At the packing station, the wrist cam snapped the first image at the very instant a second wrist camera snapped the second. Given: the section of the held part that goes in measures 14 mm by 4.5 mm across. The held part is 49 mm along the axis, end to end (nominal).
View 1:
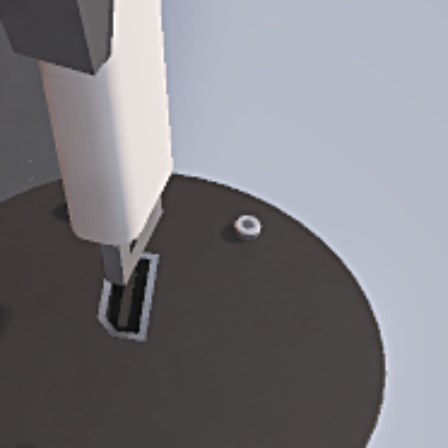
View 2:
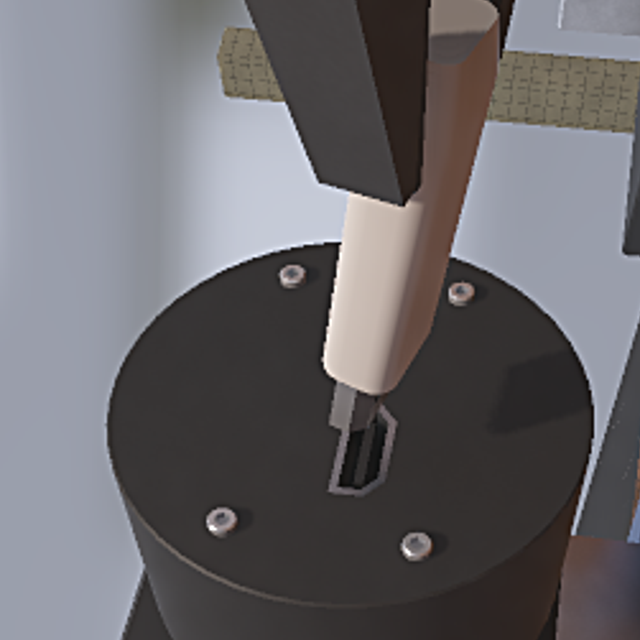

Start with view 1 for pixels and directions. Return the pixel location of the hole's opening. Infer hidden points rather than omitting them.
[127, 293]

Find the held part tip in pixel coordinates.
[129, 246]

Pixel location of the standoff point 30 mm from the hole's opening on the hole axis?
[143, 125]

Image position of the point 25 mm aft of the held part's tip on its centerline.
[109, 97]

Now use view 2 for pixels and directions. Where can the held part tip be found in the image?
[366, 398]

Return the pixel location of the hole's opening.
[364, 448]

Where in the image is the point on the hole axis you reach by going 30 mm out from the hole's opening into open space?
[360, 272]

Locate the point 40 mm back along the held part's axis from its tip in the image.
[427, 112]

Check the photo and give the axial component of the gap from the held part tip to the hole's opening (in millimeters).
9.6 mm

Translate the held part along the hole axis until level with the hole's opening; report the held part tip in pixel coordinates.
[367, 448]

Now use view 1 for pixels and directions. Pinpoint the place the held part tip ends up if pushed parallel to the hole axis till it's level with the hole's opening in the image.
[124, 294]

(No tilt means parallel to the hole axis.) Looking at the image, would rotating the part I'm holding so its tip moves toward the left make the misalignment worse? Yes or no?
No

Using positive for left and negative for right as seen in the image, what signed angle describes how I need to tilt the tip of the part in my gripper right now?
9°

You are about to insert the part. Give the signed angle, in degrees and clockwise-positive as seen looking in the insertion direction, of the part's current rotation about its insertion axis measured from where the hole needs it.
+15°
